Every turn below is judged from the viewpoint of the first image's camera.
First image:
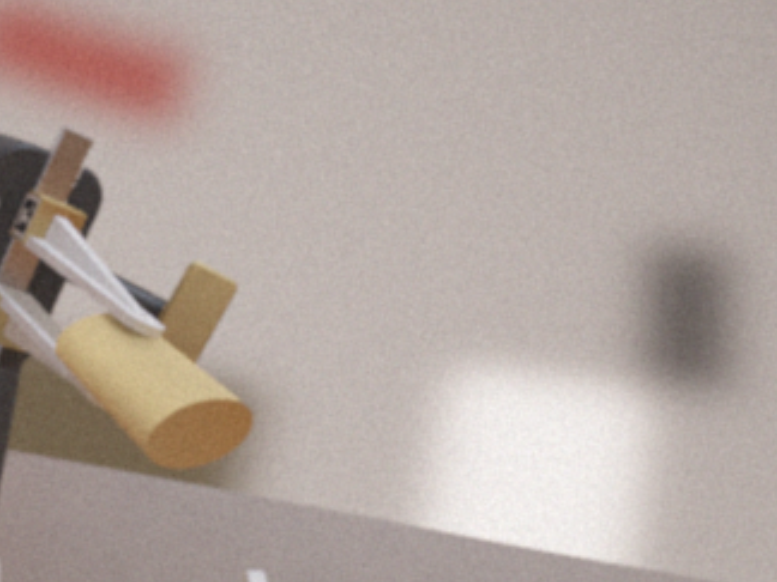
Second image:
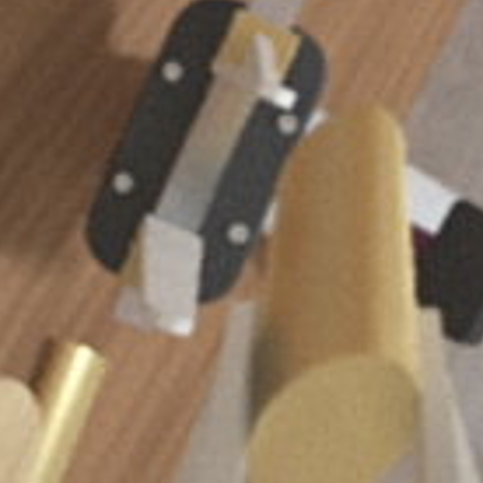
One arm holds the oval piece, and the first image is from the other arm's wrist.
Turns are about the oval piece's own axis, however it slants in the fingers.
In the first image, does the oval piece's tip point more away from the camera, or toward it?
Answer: Toward

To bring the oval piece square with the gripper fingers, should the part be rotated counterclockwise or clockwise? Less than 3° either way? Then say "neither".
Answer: Clockwise

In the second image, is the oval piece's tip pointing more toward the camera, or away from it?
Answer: Away
